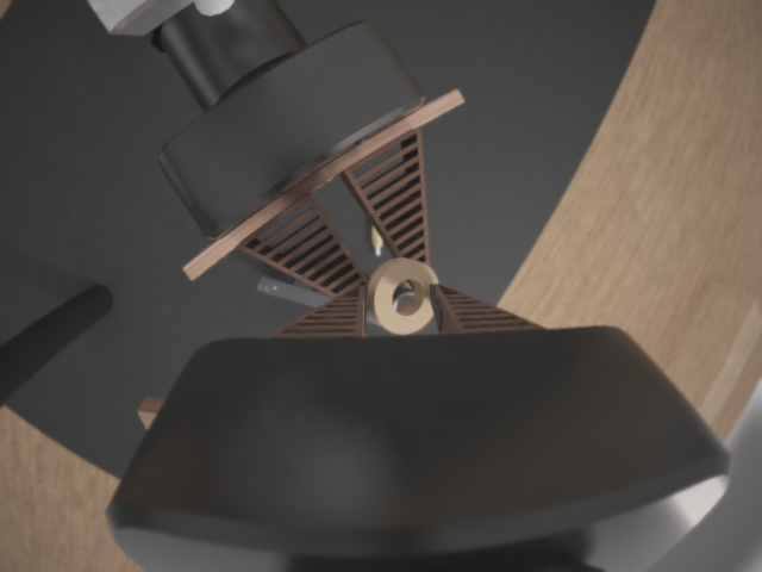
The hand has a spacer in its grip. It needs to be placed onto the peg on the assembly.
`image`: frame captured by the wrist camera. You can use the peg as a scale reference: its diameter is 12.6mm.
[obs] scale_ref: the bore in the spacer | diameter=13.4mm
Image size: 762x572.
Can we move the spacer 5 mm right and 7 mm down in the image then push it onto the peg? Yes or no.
No. Swing the spacer's back end 20 deg left and 2 deg up in the image, pivoting on its leading end. Then make that move, and push it straight on.
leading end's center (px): (398, 293)
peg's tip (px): (409, 308)
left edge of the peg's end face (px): (396, 308)
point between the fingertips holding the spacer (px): (398, 292)
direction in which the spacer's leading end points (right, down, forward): [-0.45, -0.20, 0.87]
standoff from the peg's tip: 7 mm
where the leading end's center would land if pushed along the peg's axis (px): (395, 290)
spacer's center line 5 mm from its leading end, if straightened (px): (401, 296)
